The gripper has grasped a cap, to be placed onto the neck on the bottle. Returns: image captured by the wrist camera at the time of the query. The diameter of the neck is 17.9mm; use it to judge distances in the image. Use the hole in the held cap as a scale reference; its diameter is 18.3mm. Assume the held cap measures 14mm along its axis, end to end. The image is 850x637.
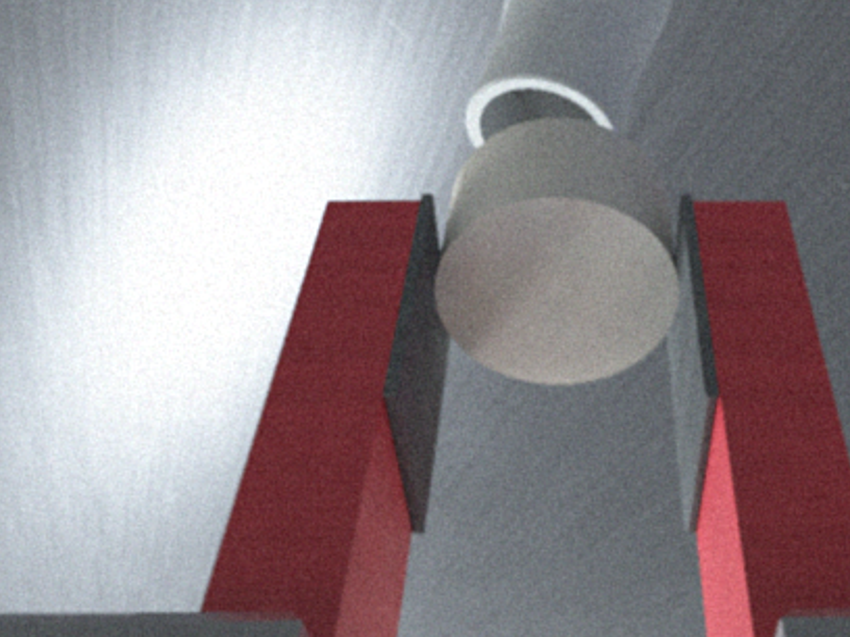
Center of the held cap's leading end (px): [559, 209]
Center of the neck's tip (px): [541, 136]
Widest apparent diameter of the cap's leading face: 215 px
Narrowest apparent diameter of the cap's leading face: 174 px
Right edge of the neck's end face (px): [616, 160]
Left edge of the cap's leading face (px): [454, 185]
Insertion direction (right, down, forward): [0.19, -0.73, 0.65]
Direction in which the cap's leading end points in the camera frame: [-0.02, -0.56, 0.83]
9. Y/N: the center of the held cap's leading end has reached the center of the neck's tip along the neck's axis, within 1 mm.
No
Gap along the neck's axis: 10.2 mm
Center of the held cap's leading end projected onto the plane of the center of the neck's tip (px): [579, 142]
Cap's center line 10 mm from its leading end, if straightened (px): [537, 285]
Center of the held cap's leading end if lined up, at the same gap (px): [519, 203]
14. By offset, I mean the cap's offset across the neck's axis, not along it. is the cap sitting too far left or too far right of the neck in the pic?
too far right
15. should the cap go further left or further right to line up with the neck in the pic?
further left
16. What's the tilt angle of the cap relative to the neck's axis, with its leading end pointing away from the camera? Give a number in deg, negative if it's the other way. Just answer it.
16.5
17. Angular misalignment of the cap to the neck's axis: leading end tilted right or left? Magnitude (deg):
Left, 8.0°
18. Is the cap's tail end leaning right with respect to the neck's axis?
Yes
